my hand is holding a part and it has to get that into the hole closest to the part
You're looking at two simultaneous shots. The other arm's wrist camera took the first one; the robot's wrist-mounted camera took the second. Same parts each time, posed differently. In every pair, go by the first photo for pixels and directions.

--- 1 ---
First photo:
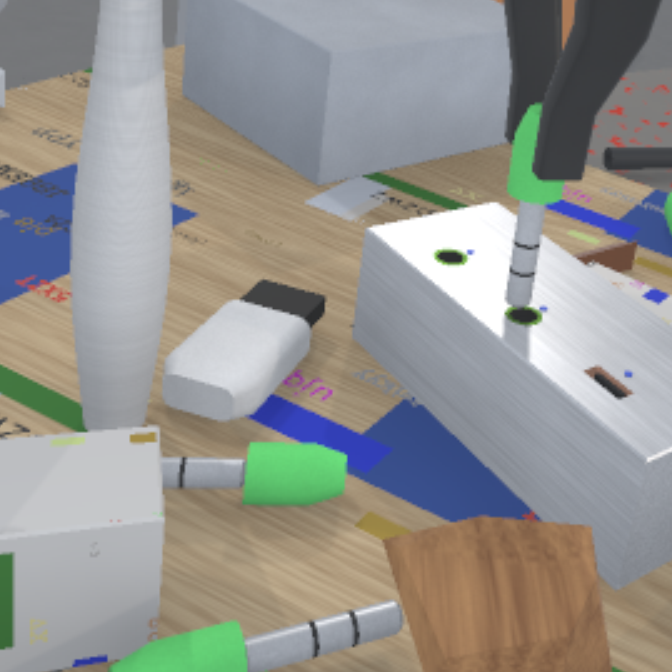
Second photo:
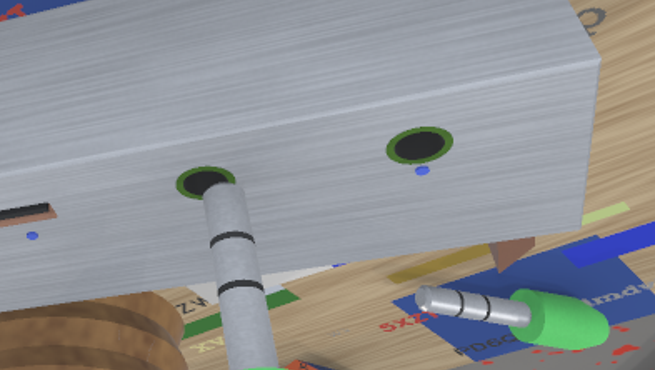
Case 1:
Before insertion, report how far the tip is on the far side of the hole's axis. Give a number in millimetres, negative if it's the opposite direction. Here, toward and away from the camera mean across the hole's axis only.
1.6

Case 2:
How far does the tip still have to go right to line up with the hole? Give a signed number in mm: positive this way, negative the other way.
2.0

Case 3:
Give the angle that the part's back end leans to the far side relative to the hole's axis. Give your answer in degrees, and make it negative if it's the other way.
1

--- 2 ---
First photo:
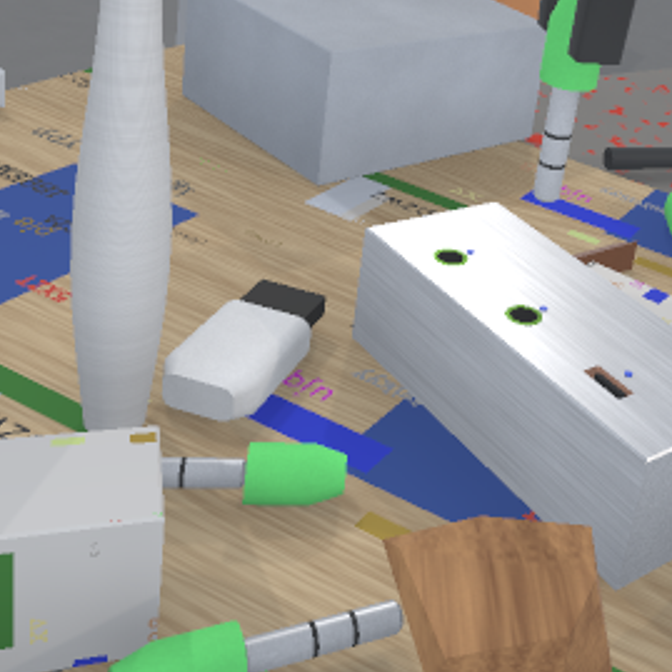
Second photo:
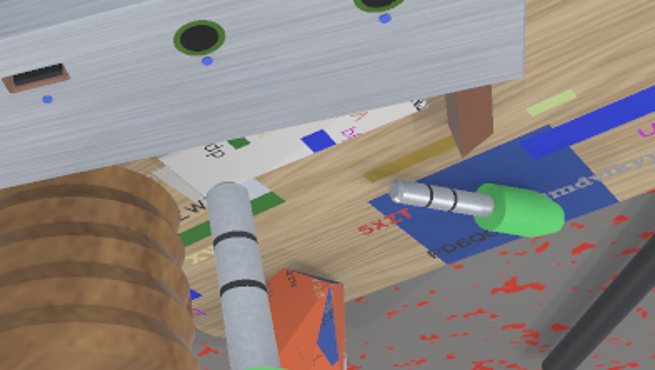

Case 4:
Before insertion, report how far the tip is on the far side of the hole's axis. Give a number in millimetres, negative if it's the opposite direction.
0.0

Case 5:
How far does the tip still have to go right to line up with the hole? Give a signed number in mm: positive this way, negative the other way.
-0.1

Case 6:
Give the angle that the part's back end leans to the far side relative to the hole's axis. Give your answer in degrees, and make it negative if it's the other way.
-1

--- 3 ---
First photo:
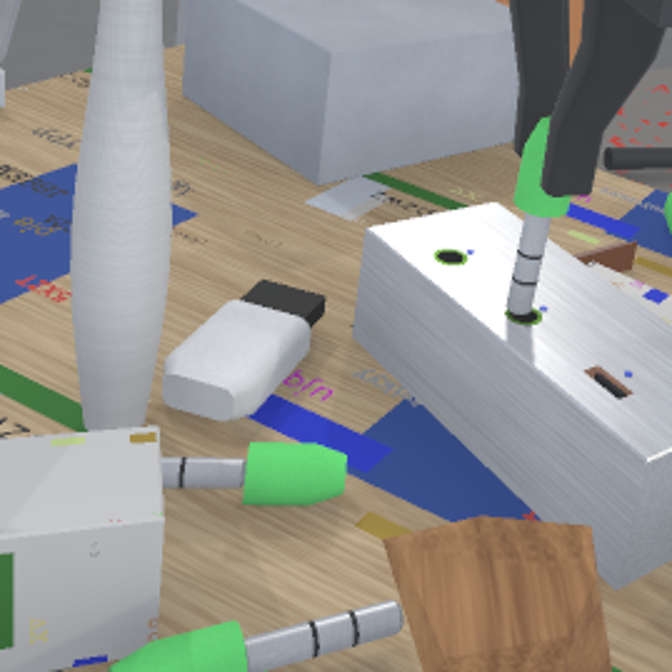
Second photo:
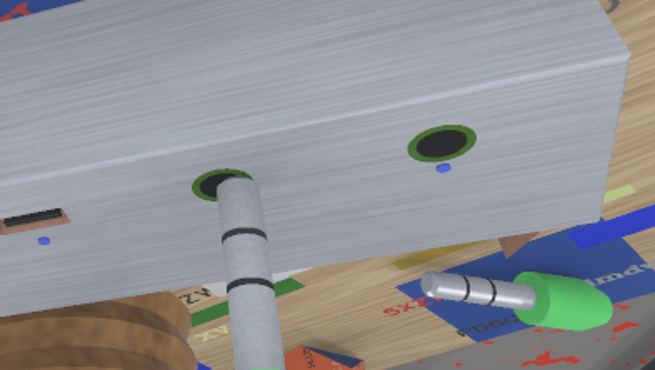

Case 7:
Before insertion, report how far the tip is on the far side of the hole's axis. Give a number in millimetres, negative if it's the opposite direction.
1.6

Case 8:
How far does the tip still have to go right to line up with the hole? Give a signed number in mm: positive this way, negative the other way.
1.6

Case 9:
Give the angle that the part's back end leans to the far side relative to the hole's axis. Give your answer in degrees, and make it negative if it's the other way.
-2

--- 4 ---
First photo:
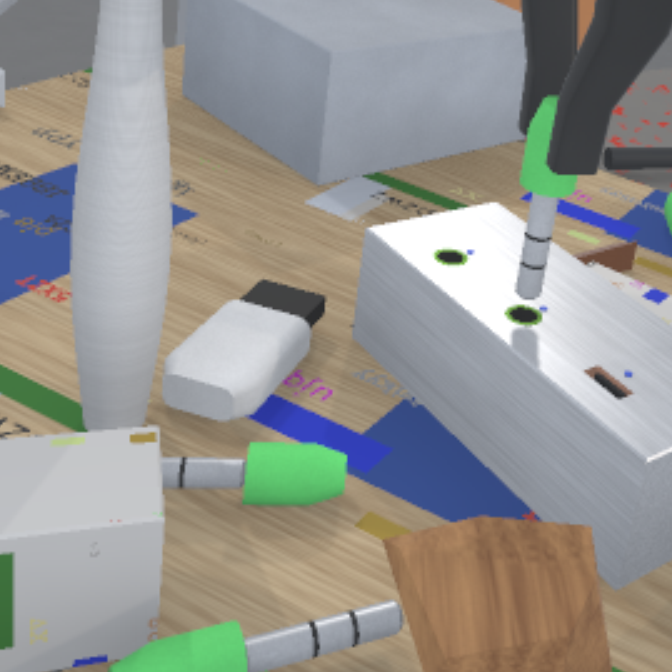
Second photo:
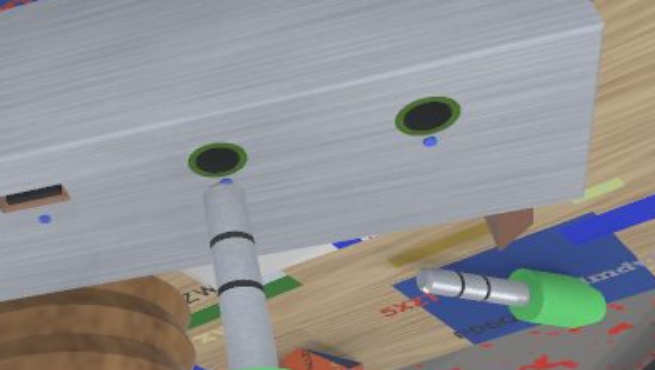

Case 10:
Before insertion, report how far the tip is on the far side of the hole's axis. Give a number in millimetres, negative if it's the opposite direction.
0.0

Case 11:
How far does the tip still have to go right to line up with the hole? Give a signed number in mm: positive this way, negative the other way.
0.0

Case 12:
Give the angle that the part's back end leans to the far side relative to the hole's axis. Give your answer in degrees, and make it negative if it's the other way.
0

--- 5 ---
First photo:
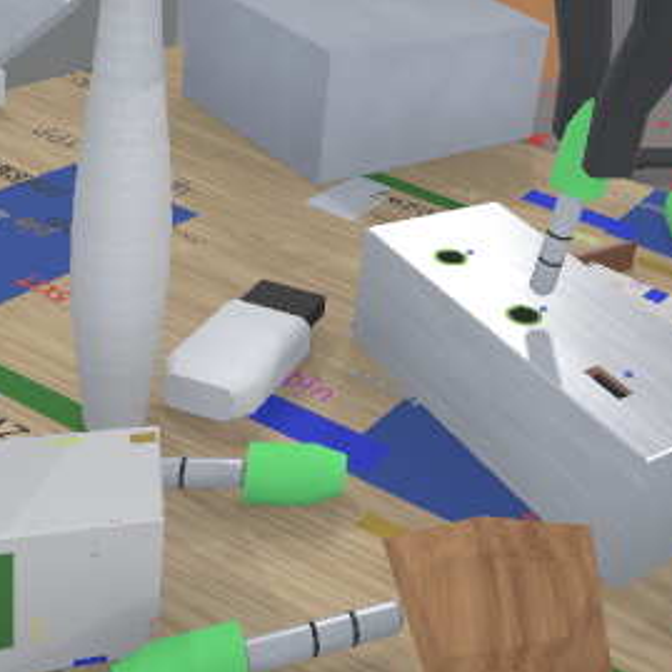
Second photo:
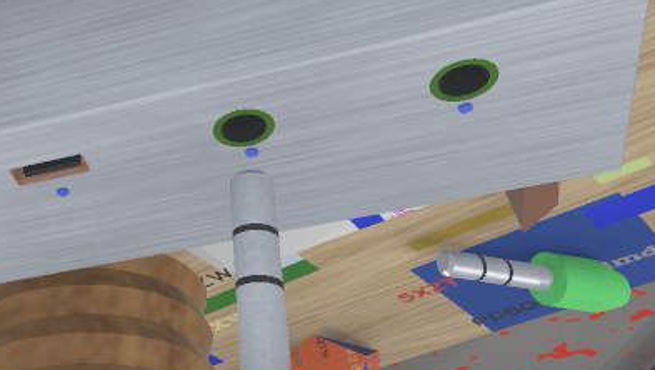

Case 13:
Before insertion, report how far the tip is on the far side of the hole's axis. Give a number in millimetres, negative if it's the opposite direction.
1.8

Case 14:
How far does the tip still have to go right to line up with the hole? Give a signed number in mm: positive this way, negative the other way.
-2.8

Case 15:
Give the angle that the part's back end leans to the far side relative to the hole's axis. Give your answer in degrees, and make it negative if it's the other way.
-2
